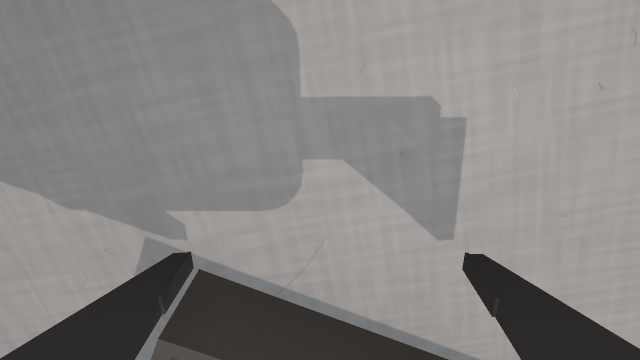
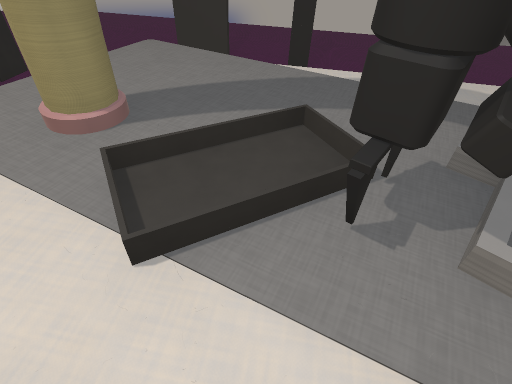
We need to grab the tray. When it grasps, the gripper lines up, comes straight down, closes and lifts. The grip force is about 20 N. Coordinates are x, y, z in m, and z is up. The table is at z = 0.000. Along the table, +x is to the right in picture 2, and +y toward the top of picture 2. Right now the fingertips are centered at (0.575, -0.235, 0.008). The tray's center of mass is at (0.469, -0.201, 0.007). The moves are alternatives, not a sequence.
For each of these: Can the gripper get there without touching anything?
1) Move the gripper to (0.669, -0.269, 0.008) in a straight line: No.
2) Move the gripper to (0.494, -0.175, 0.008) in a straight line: No.
